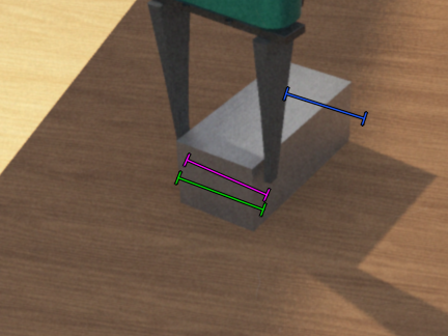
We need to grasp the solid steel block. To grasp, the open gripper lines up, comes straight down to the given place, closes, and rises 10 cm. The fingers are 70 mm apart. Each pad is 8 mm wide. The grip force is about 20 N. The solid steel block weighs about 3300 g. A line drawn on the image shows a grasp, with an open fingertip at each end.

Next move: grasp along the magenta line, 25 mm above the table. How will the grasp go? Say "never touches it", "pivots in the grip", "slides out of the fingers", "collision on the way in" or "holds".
pivots in the grip
